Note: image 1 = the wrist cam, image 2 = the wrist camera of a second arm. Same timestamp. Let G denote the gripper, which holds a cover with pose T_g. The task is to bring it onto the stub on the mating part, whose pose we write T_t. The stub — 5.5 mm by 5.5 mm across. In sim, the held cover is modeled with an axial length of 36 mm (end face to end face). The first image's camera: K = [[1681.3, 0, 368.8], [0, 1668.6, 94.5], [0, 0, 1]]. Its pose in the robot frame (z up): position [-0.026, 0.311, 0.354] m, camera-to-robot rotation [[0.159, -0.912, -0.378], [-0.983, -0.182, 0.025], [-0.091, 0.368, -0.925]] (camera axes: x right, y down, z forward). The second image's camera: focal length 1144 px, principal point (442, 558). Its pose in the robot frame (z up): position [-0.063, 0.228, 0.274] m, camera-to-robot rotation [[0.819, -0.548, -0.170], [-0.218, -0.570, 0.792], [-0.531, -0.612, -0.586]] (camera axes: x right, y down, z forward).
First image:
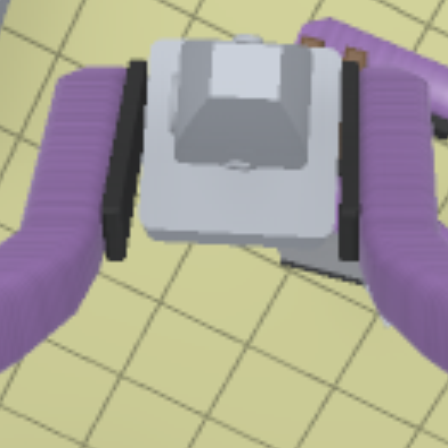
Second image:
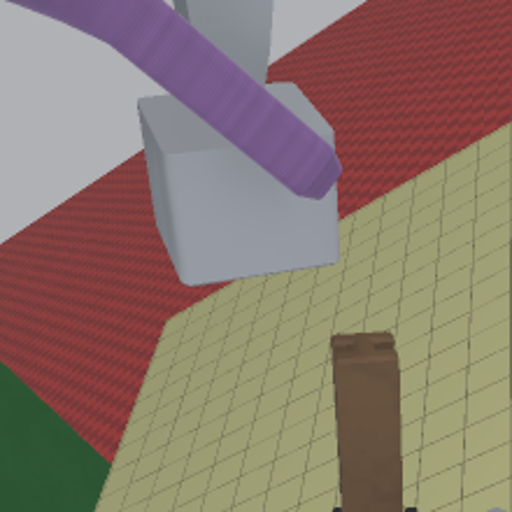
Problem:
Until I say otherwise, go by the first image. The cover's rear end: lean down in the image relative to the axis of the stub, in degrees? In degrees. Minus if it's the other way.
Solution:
1

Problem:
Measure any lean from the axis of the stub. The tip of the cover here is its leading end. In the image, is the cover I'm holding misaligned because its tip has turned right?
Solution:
No

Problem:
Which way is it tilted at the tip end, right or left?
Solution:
left

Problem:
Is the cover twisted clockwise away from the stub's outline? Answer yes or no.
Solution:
No

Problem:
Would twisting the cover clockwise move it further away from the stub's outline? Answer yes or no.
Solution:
No

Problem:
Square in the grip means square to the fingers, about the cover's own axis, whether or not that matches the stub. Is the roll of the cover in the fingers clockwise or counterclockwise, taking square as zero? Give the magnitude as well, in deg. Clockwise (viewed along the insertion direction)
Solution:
2° clockwise

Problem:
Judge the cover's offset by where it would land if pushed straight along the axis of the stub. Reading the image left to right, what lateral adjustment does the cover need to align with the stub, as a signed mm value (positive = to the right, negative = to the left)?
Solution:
+6.2 mm

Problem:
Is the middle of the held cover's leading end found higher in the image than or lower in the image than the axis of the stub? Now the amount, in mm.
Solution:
7.9 mm lower

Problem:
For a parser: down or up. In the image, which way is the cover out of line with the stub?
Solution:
down
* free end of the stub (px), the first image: (326, 74)
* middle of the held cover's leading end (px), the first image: (240, 157)
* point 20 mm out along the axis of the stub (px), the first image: (323, 17)
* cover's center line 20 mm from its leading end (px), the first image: (243, 116)
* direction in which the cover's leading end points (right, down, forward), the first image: [-0.08, 0.17, 0.98]
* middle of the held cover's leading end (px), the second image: (246, 243)
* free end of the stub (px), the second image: (364, 344)
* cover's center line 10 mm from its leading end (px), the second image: (233, 123)
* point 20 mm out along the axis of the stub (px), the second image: (353, 102)
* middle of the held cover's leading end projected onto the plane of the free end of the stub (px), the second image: (255, 331)
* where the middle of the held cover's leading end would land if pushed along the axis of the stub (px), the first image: (246, 172)

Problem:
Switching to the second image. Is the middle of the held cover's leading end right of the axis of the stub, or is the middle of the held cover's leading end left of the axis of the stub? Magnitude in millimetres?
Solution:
9.3 mm left

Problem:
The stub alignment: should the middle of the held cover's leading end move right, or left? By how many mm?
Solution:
9.3 mm right
